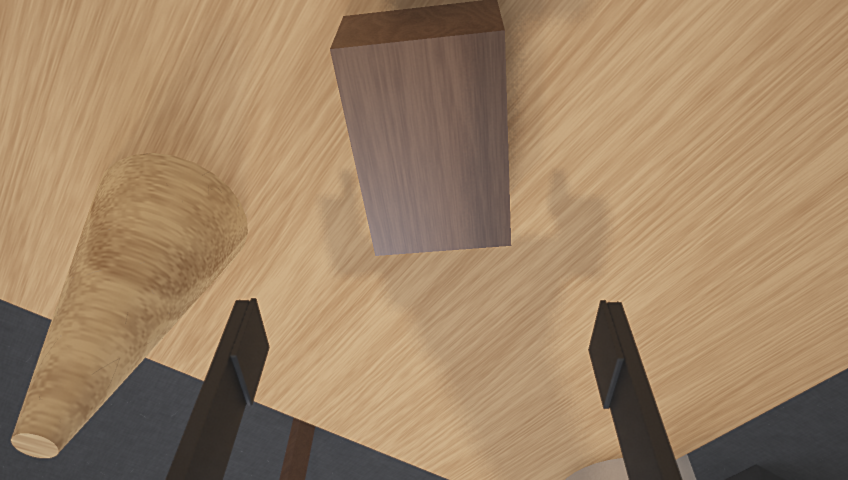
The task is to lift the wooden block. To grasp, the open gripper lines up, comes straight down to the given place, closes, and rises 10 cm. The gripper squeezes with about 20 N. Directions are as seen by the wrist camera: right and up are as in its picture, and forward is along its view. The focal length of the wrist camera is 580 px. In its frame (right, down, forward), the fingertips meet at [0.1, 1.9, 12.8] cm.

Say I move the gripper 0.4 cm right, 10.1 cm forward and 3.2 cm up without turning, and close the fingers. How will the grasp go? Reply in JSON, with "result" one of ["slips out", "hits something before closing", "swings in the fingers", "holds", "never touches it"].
{"result": "holds"}

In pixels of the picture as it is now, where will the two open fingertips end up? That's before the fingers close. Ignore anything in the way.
[343, 205] and [527, 206]

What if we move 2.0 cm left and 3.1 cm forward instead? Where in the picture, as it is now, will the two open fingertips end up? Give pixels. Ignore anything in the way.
[223, 306] and [487, 308]

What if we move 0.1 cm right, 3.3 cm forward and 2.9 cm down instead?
[300, 410] and [563, 412]

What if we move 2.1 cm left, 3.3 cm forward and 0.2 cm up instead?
[219, 299] and [480, 300]

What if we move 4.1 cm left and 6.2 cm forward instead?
[192, 296] and [412, 297]

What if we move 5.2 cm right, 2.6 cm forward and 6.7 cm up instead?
[484, 58] and [760, 57]

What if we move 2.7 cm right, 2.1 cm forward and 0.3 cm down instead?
[390, 322] and [676, 324]

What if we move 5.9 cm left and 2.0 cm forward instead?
[57, 311] and [339, 313]

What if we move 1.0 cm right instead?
[307, 323] and [638, 325]
